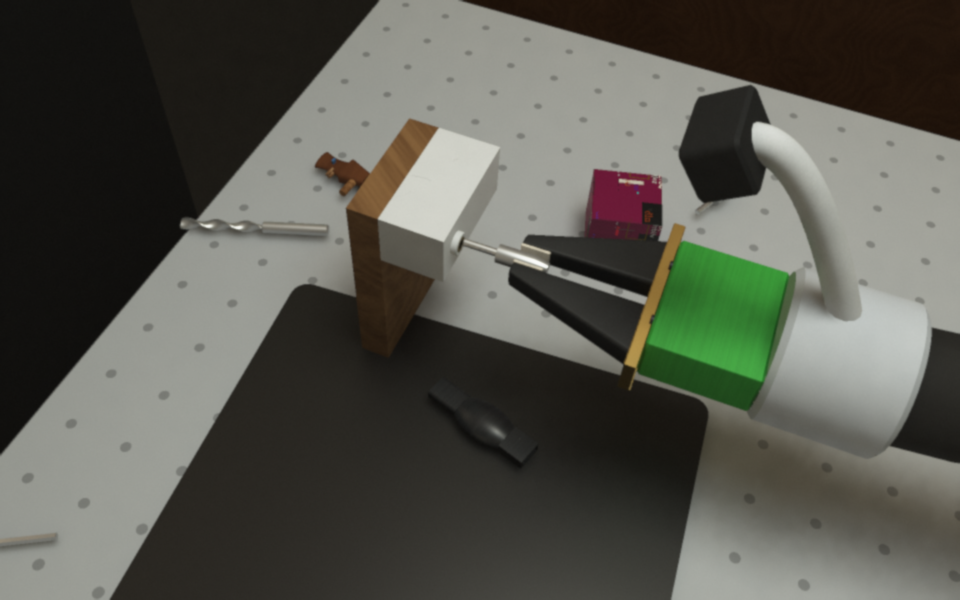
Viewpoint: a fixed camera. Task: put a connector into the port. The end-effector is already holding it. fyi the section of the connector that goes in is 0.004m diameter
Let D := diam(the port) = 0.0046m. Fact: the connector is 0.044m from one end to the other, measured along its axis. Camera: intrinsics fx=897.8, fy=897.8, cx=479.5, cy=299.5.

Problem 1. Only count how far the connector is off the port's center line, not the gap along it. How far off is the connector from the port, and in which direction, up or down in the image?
1.5 mm up
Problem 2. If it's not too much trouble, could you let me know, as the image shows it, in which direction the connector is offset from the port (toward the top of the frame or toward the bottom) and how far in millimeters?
Toward the top of the frame, 1.5 mm
